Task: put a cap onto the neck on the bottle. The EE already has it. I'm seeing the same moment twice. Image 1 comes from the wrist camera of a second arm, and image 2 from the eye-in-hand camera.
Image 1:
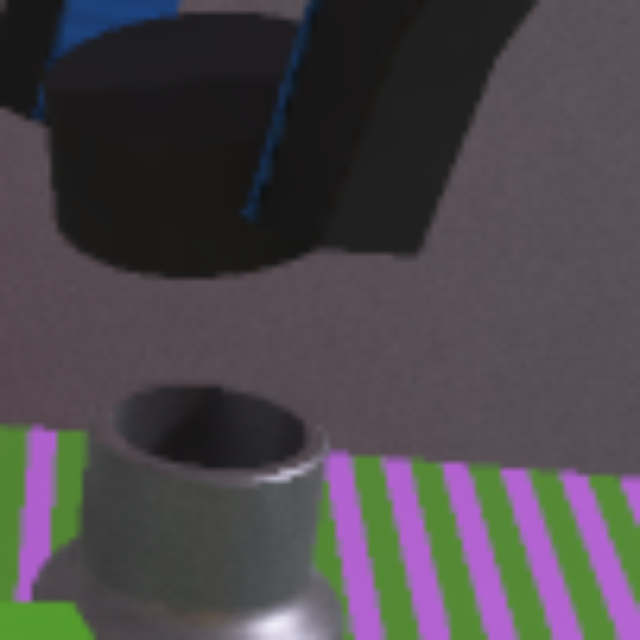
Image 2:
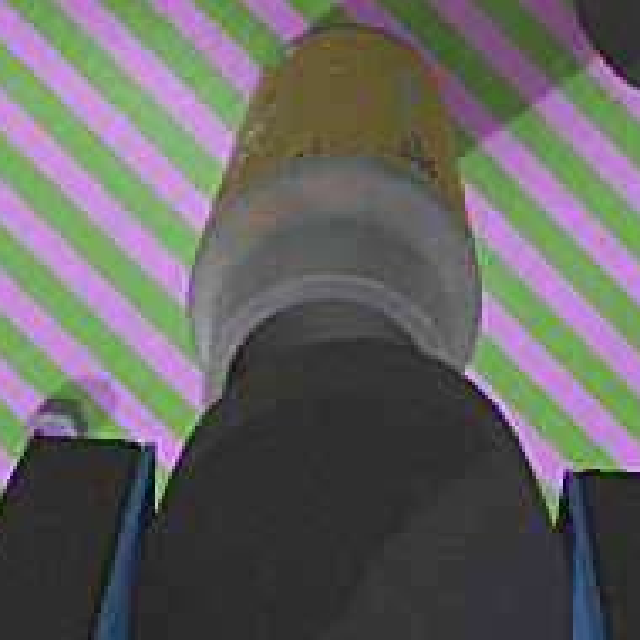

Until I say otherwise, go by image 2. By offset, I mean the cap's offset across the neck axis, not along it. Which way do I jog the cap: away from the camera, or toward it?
away
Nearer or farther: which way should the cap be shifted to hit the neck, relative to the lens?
Farther
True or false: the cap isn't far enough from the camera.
True
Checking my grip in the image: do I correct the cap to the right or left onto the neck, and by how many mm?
Left, 2.8 mm
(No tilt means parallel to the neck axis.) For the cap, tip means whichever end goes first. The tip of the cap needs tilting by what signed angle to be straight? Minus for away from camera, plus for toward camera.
+11.7°
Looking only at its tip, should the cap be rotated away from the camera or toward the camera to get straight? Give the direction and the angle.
Toward the camera, 11.7°
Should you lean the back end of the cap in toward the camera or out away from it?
away
